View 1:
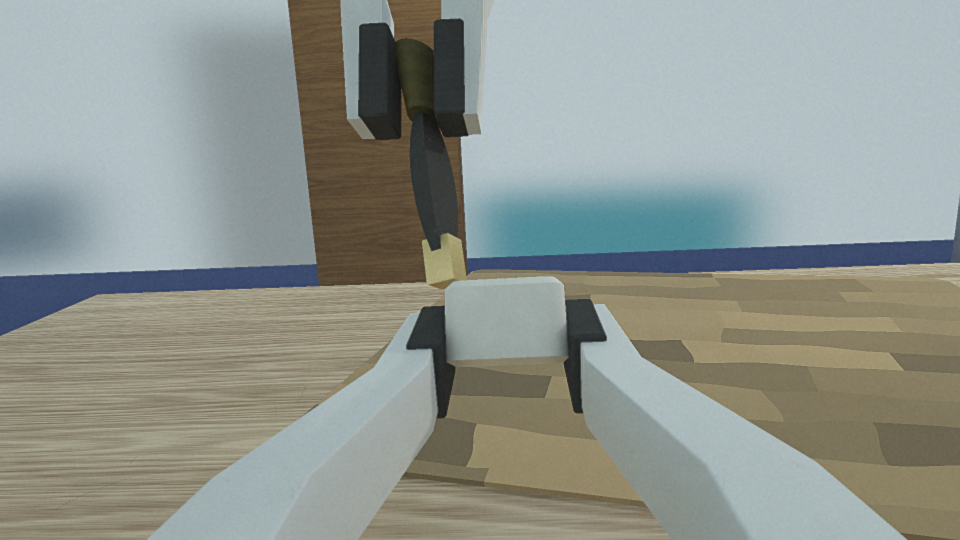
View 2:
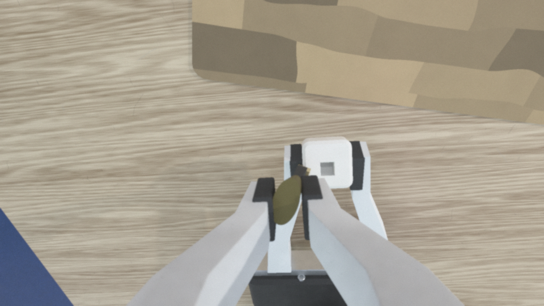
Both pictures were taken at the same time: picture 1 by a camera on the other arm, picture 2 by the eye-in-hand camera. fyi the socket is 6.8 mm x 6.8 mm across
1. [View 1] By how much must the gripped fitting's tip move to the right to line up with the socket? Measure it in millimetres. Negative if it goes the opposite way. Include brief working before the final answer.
Tip at [447, 284], socket at [503, 286]
Gap along the axis ≈ 0.9 mm
Pushed straight in, it lands at [447, 288]
Its miss has a component of 56.2 px to the left
Scale that way ≈ 4.64 px/mm
Offset = 56.2 / 4.64 = 12.1 mm
So: +12.1

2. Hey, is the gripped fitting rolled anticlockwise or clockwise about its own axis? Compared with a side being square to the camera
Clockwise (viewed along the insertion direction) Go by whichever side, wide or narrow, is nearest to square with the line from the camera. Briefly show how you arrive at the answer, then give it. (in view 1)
Across its tip, its midline runs from [434, 287] to [460, 280]
Square to the camera, that would run from [432, 286] to [462, 282]
So it's rolled about 26° clockwise
So: clockwise

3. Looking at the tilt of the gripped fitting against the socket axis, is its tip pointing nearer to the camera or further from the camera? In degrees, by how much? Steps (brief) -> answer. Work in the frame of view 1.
Tip at [447, 284]
50 mm back along its center line: [421, 82]
If it were straight, that would be at [441, 74]
The difference has a component of 6.2 px further from the camera
At about 2.22 px/mm, that's 6.2 / 2.22 = 2.8 mm
Its rear end leans asin(2.8 / 50) = 3° that way, so its tip points nearer to the camera
So: nearer, 3 degrees

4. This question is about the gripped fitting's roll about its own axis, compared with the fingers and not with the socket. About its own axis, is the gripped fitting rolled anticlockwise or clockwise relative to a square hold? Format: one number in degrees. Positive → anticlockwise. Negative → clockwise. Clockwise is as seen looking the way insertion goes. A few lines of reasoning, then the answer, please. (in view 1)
Across its tip, its midline runs from [434, 287] to [460, 280]
Square in the fingers, that would run from [432, 286] to [462, 281]
So it's rolled about 21° clockwise
So: -21

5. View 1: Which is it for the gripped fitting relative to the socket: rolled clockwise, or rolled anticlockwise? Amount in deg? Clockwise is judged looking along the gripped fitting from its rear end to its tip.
clockwise, 21 degrees

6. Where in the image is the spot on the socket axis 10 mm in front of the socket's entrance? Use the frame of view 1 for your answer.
[501, 241]

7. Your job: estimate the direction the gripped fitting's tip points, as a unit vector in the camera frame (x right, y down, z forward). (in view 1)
[0.14, 0.95, -0.27]

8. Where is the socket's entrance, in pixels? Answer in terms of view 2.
[327, 169]

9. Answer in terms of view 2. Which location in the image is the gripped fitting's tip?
[303, 172]

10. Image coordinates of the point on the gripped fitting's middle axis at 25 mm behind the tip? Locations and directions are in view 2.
[297, 182]

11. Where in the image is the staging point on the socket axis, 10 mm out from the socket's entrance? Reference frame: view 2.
[329, 173]

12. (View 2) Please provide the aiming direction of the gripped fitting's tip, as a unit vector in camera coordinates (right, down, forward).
[0.20, -0.11, 0.97]

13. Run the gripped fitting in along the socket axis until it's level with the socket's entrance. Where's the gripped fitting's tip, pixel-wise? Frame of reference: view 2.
[303, 172]

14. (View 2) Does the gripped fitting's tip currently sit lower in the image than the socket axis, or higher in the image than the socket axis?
lower
